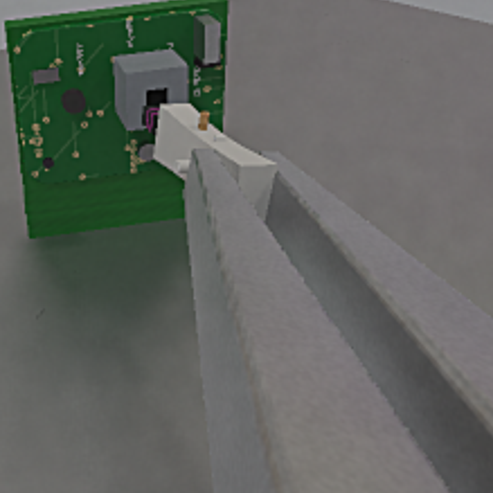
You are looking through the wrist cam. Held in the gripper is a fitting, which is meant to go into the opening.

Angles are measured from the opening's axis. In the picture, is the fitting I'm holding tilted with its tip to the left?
Yes
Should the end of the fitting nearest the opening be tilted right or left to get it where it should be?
right
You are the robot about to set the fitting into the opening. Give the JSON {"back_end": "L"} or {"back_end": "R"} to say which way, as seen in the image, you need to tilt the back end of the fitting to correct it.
{"back_end": "L"}
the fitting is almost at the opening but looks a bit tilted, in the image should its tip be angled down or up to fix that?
its tip should be angled up.
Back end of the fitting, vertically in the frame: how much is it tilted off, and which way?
4.4°, up
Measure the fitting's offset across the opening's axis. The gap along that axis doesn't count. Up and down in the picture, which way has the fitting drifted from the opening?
Down
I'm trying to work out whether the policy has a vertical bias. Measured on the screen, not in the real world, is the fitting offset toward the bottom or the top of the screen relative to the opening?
Bottom
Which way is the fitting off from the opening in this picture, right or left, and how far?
Left, 2.2 mm
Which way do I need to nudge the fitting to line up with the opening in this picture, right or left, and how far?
Right, 2.2 mm
